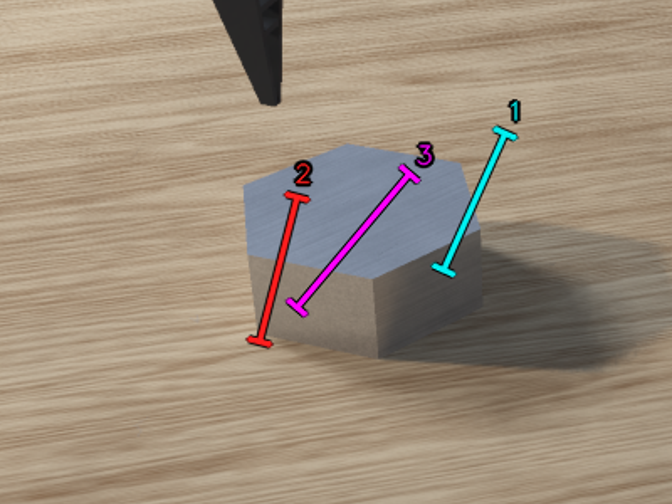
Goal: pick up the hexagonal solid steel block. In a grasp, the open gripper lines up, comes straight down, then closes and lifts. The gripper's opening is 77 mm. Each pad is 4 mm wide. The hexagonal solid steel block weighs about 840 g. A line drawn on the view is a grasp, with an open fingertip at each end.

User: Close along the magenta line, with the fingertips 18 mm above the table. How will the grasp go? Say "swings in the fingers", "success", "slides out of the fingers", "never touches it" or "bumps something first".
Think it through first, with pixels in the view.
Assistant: Open fingertips: (297, 307) and (409, 173)
Way in: clear.
The fingers overlap it by 9 mm from their tips.
Width at the pads: 66 mm
Once gripped, the pads press on it head-on.
Weight: about 840 g
Center of mass: (362, 245), 1 mm horizontally from the middle of where it's gripped
The pads can hold that.
Answer: success
